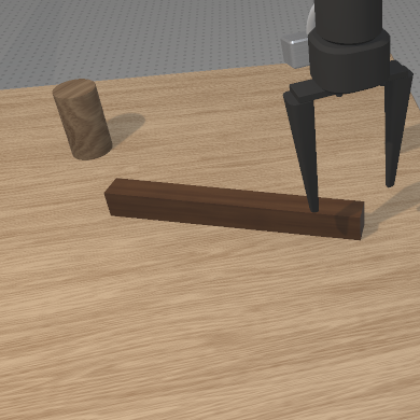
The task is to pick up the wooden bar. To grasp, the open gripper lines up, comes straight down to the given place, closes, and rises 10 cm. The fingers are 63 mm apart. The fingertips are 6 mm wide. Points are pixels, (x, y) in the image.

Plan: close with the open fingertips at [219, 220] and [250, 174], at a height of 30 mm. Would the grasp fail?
Yes
